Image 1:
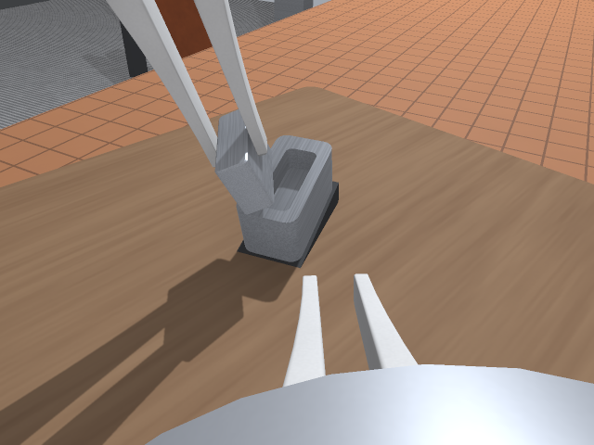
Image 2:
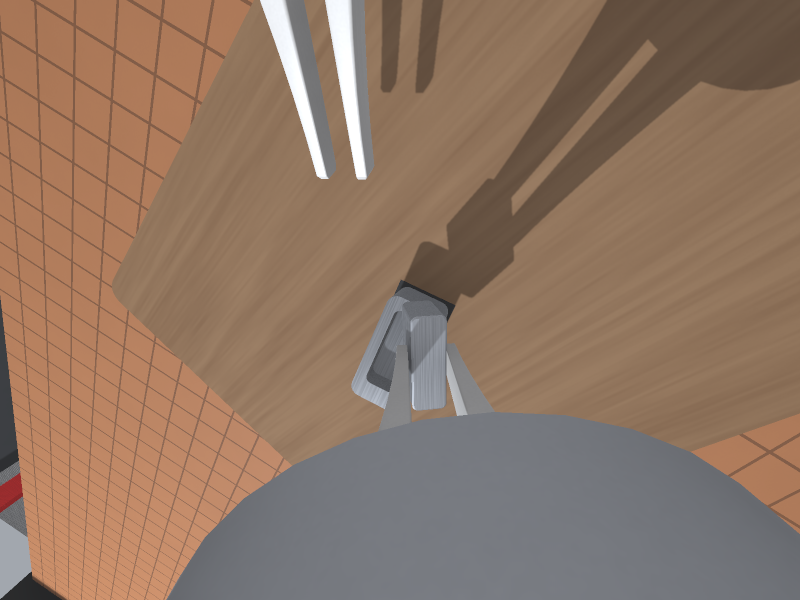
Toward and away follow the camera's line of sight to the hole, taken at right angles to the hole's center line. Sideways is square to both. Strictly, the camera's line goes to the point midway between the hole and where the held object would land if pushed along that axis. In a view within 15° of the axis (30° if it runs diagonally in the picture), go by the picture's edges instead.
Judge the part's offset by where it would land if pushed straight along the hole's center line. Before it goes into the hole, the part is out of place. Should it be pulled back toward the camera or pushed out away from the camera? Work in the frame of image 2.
Pushed out
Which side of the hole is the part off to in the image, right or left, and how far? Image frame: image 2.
Right, 7 mm
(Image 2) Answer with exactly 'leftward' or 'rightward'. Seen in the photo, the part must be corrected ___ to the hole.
leftward
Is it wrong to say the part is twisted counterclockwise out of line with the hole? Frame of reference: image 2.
No
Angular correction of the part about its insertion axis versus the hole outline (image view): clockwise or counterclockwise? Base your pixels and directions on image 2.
clockwise
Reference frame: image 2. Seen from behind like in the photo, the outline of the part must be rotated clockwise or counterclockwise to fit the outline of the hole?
clockwise
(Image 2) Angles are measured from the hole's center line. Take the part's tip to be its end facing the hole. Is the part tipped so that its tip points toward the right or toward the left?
Its tip points toward the left.
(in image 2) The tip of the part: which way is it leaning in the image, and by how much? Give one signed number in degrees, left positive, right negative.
17°
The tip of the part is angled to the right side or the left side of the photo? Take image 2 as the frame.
It is angled to the left side.
